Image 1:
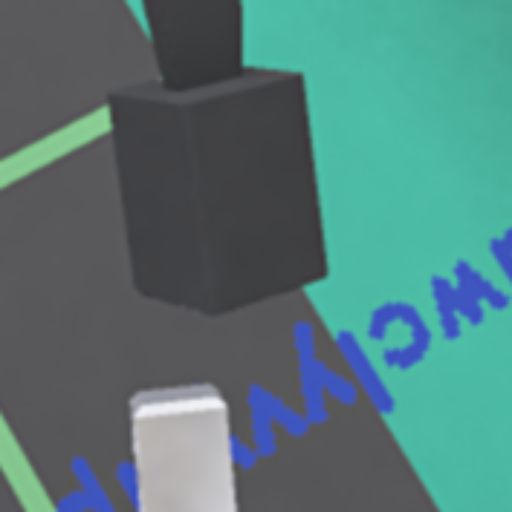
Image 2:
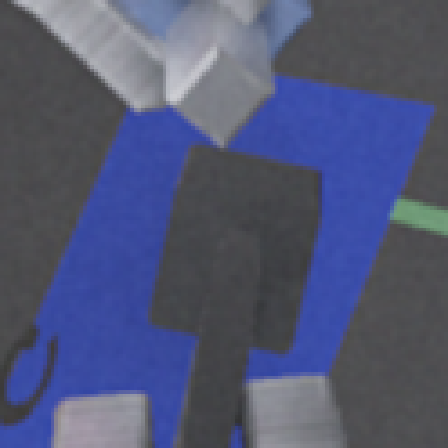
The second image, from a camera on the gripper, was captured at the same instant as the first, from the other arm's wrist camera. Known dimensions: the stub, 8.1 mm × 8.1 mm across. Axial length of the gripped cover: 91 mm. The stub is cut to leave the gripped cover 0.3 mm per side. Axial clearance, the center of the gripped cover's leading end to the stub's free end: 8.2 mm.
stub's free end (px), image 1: (176, 394)
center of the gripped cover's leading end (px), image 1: (231, 285)
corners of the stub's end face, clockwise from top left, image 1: (138, 392), (209, 384), (216, 397), (142, 405)
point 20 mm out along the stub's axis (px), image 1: (156, 175)
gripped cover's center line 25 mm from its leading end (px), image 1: (196, 28)
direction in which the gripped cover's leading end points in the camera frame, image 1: [0.12, 0.98, 0.16]
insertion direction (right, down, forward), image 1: [0.09, 1.00, 0.01]
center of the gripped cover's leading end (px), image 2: (242, 221)
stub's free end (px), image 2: (220, 99)
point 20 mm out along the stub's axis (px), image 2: (226, 162)
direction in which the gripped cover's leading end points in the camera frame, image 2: [0.00, -0.02, 1.00]
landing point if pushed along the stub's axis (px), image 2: (239, 193)
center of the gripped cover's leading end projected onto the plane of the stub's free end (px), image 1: (239, 370)

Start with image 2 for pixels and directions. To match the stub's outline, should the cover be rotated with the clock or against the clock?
with

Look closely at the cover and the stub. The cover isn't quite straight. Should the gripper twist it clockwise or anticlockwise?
clockwise

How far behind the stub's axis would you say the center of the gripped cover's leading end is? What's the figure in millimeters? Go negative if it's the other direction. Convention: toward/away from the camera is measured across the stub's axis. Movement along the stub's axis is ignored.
10.5

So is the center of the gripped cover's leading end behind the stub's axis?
yes

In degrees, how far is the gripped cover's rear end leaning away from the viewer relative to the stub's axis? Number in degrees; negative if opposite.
-8

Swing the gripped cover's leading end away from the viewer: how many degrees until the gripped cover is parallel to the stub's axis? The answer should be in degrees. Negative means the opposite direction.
-8

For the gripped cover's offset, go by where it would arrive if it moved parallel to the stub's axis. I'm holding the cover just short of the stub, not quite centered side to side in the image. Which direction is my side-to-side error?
Rightward.

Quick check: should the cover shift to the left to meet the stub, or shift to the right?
It should shift to the left.

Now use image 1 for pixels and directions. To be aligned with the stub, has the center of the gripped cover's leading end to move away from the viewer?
no

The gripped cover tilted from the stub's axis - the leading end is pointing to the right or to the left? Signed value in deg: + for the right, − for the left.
3

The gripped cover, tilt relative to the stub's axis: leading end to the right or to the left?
right
